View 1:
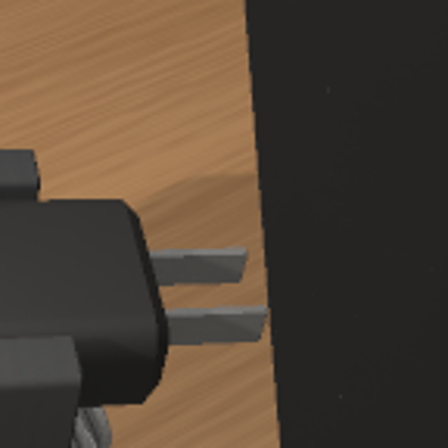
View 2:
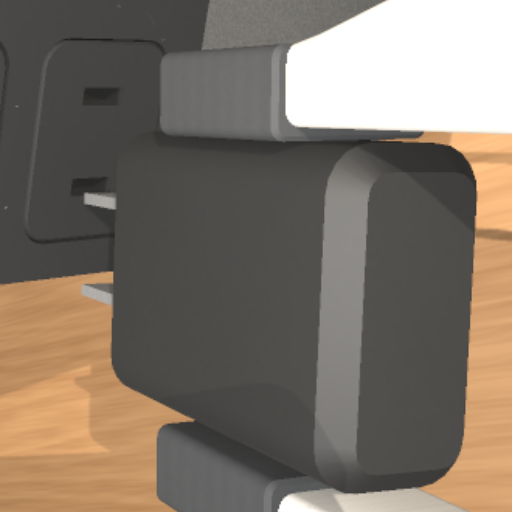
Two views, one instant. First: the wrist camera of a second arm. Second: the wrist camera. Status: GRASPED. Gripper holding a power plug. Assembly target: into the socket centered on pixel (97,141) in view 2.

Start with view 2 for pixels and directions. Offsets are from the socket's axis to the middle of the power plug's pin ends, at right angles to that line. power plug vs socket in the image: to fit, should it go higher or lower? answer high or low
high

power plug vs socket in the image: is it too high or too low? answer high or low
low

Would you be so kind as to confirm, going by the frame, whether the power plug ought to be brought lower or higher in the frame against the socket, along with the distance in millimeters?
Higher, 12.9 mm

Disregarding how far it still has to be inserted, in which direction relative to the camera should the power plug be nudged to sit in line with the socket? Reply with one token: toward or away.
toward

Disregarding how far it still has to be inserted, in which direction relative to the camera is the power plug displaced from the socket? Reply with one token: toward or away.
away

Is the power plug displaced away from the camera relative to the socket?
Yes

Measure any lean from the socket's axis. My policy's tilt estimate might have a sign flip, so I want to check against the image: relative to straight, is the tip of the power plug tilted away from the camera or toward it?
The tip is tilted away from the camera.

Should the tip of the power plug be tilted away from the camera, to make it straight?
No

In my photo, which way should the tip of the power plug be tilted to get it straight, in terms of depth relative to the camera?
Toward the camera

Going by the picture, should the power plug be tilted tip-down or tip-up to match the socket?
tip-up

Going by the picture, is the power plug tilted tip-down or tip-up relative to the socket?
tip-down

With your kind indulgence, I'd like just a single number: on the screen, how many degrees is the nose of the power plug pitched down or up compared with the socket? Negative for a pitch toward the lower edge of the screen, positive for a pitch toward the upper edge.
-5°
